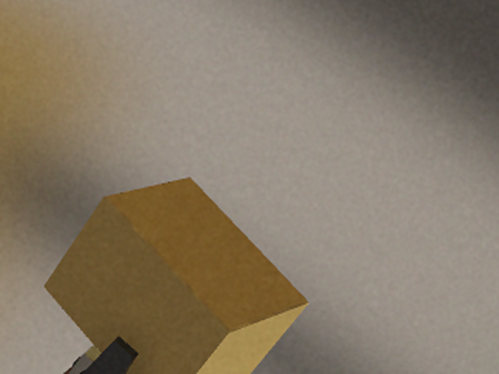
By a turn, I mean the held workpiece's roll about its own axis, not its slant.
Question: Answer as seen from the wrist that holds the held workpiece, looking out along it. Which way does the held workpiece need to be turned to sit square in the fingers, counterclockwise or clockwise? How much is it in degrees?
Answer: 13° clockwise

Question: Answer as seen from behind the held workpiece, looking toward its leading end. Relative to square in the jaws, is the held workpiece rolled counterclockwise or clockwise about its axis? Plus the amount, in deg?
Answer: 13° counterclockwise
